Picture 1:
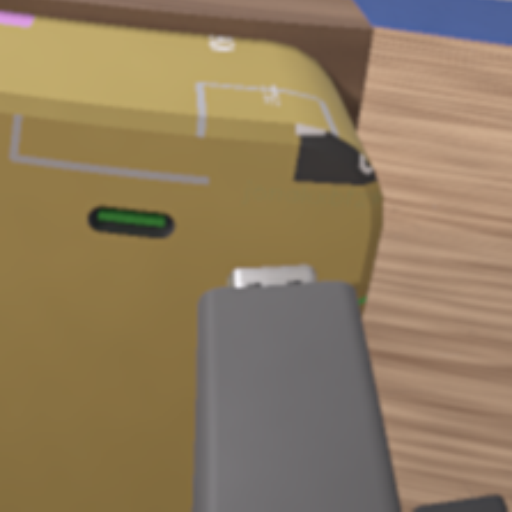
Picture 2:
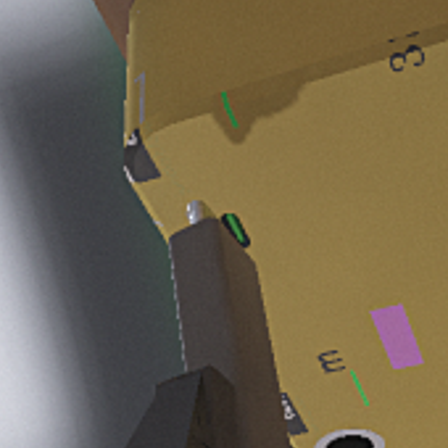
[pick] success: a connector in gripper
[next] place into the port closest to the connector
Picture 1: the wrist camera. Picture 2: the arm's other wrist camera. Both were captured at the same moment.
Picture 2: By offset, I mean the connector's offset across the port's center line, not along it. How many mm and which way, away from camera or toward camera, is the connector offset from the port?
12.9 mm toward the camera.
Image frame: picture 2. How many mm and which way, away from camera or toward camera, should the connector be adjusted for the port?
12.9 mm away from the camera.
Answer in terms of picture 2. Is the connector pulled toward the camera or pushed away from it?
pulled
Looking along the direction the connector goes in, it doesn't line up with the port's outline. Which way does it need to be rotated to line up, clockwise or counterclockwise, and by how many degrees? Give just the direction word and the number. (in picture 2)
clockwise 9
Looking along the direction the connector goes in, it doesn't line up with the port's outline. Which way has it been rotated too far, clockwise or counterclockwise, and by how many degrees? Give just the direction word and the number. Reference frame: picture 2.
counterclockwise 9
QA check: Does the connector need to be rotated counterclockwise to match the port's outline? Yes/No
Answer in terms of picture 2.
No
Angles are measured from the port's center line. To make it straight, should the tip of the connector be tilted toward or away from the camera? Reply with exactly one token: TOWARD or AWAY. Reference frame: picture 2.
TOWARD
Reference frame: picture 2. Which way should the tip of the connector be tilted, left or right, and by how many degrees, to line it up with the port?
Right, 6 degrees
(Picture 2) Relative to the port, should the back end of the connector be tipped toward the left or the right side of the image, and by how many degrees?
Toward the left side, 6 degrees
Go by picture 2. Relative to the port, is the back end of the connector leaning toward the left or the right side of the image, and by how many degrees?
Toward the right side, 6 degrees
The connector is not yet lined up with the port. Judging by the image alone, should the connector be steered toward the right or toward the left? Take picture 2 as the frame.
Toward the right
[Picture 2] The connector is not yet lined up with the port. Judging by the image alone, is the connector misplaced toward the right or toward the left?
Toward the left
